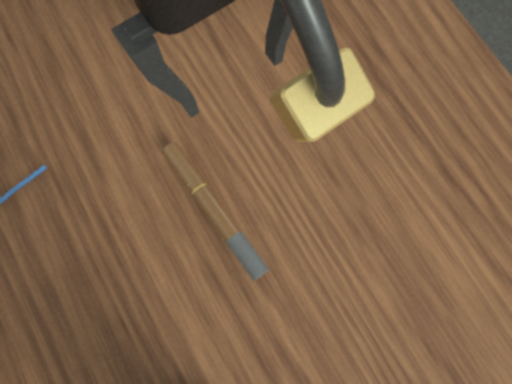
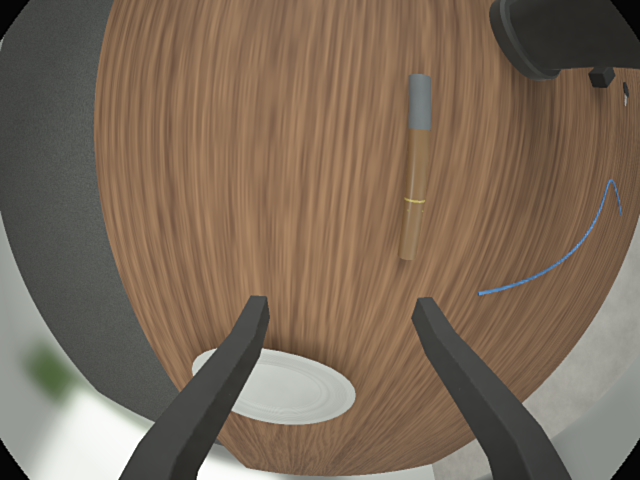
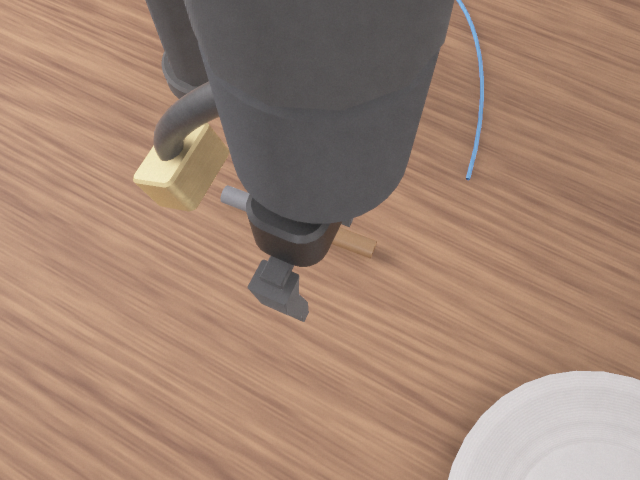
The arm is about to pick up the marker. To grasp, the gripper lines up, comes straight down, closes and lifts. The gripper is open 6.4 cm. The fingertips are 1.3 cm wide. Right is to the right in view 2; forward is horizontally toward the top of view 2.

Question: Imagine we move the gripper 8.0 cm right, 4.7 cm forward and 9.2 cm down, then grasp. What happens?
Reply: It's held firmly, and lifts cleanly.

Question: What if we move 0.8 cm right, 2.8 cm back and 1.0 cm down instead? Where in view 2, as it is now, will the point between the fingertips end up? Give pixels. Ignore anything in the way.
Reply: (355, 336)

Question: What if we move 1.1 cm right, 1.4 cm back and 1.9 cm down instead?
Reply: (361, 304)

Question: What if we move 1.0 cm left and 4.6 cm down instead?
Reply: (320, 257)

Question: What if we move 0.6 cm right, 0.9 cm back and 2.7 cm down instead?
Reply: (350, 288)
